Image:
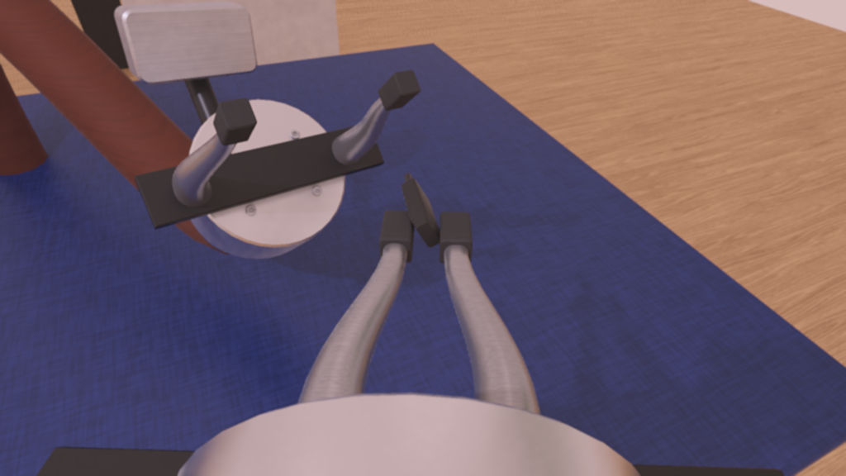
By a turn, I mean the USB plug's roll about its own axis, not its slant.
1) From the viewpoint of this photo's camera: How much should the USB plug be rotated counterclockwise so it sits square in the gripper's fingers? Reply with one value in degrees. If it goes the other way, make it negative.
-29

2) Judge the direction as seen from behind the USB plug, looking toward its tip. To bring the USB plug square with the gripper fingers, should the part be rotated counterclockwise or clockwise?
Clockwise

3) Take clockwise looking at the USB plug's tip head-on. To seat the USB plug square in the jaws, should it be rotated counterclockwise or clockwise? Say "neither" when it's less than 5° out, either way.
Counterclockwise

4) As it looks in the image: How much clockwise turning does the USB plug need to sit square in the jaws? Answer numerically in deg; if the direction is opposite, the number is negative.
29
